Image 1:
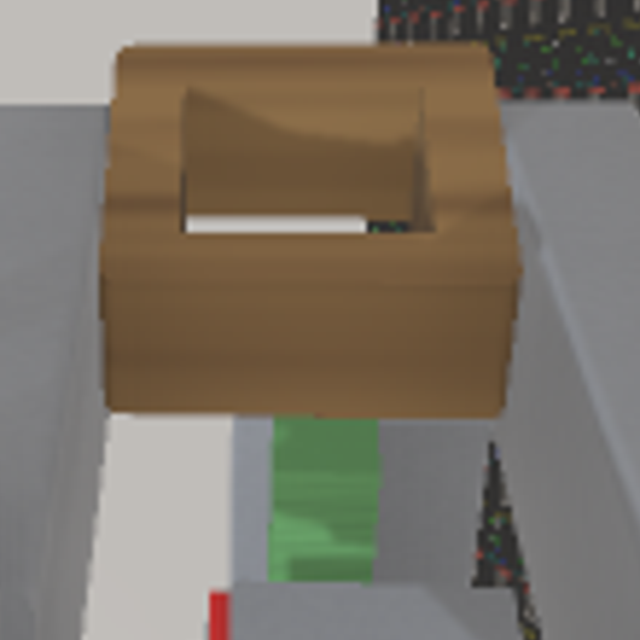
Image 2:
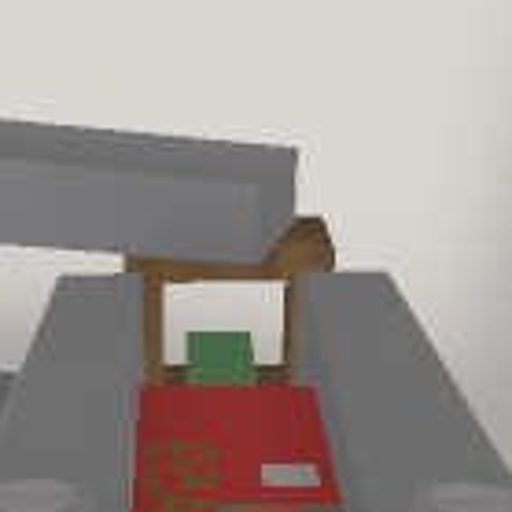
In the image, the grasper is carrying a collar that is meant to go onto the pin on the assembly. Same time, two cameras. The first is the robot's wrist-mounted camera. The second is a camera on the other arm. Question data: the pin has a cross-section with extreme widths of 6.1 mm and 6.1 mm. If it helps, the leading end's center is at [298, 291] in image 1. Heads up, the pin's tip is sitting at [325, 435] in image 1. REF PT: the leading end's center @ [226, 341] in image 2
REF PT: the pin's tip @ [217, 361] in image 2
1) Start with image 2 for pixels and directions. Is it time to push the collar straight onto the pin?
Yes. It's lined up and straight, so slide it straight on.
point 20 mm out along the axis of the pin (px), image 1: [341, 166]
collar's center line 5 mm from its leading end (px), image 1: [301, 222]
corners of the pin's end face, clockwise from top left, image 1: [273, 399], [376, 400], [380, 473], [274, 471]
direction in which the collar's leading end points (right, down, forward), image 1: [0.08, 0.74, 0.67]
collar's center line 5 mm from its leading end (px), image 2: [225, 324]
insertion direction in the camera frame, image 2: [-0.12, 0.42, -0.90]
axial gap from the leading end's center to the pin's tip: 10 mm
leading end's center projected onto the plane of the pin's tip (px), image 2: [230, 380]
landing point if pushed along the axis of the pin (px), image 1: [293, 420]
